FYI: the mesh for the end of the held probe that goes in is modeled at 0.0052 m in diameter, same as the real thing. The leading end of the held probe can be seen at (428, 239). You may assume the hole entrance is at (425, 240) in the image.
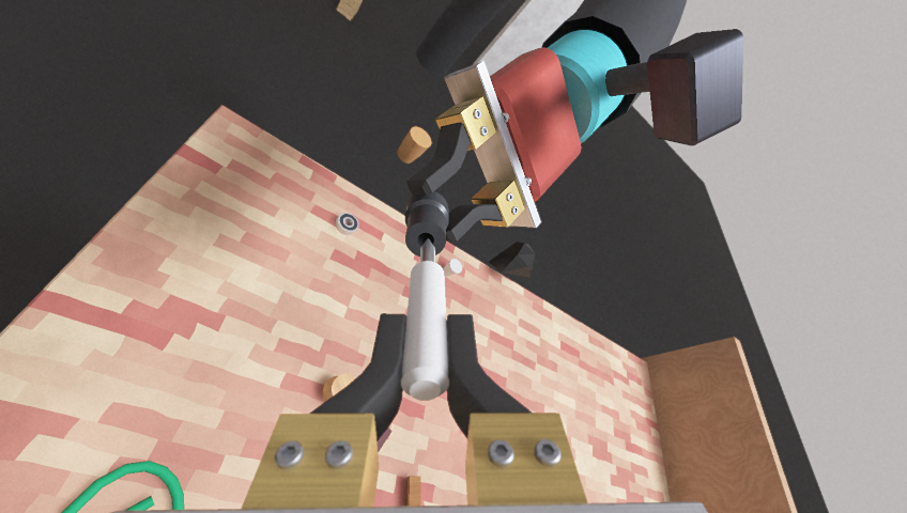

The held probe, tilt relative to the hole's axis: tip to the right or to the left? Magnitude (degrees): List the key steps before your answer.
Tip at (428, 239)
50 mm back along its center line: (426, 330)
If it were straight, that would be at (423, 330)
The difference has a component of 2.8 px to the right
At about 3.82 px/mm, that's 2.8 / 3.82 = 0.7 mm
Its back end leans asin(0.7 / 50) = 1° that way, so its tip points to the left
So: 1° left

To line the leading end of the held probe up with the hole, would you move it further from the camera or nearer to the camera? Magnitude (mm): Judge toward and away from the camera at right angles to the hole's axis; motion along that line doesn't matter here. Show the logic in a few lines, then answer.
Tip at (428, 239), hole at (425, 240)
Gap along the axis ≈ 3.1 mm
Pushed straight in, it lands at (428, 235)
Its miss has a component of 4.8 px nearer to the camera
Scale that way ≈ 2.28 px/mm
Offset = 4.8 / 2.28 = 2.1 mm
So: 2.1 mm further

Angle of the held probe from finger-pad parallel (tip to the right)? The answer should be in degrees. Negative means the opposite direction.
-1

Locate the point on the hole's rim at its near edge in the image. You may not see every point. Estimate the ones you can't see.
(426, 232)

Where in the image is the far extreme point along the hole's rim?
(425, 247)

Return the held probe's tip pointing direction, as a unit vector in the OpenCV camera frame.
[-0.05, -0.52, 0.85]

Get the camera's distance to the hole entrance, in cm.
14.4 cm

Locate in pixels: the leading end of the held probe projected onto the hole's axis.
(425, 244)

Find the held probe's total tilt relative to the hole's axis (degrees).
1

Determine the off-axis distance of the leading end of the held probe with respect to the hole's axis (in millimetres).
2.3
